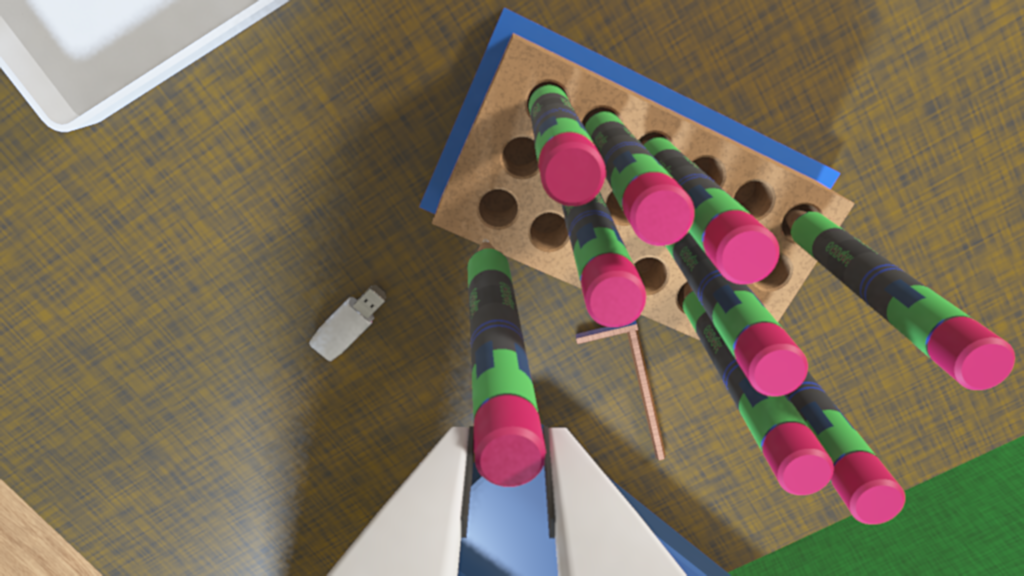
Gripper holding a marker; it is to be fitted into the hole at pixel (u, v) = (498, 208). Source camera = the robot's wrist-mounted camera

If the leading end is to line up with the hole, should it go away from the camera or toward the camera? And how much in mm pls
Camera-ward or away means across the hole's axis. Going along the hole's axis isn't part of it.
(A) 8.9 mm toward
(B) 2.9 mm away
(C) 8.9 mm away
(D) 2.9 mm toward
A
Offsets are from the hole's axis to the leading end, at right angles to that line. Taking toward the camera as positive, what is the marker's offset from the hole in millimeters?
-8.9 mm
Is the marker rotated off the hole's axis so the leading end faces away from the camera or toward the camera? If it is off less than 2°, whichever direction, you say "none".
none
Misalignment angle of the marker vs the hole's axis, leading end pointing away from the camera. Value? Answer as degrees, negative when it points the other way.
0.4
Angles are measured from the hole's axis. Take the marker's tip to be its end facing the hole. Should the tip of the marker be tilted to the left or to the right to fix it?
The tip should be tilted to the right.
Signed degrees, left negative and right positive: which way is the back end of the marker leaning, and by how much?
+3.9°
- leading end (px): [485, 240]
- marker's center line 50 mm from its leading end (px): [491, 292]
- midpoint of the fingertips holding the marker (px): [508, 435]
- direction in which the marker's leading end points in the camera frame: [-0.07, -0.36, 0.93]
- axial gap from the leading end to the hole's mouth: 10.7 mm
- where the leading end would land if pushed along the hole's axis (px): [486, 231]
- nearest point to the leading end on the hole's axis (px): [497, 216]
